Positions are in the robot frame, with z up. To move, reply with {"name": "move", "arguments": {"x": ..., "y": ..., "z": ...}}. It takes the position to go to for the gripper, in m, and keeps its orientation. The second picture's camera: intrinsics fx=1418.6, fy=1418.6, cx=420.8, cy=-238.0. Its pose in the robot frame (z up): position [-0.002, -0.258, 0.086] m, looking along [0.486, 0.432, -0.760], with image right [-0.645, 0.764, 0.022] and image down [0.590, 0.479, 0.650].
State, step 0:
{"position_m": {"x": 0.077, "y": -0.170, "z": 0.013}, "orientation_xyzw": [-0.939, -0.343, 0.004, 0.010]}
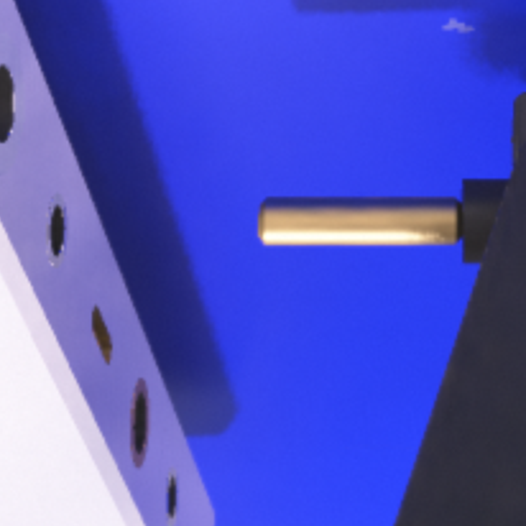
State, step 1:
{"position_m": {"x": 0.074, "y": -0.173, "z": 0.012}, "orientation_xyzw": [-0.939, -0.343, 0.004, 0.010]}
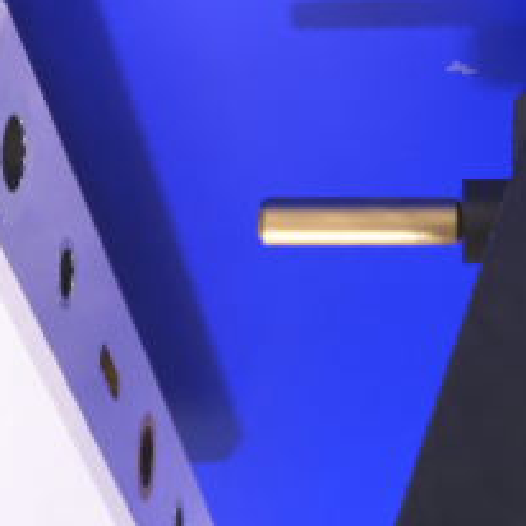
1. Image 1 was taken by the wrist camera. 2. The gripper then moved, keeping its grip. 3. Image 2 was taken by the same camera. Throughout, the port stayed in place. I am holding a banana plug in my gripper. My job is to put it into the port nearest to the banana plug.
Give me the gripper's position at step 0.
{"x": 0.077, "y": -0.170, "z": 0.013}

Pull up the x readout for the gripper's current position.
0.074 m

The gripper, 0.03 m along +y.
{"name": "move", "arguments": {"x": 0.074, "y": -0.143, "z": 0.012}}
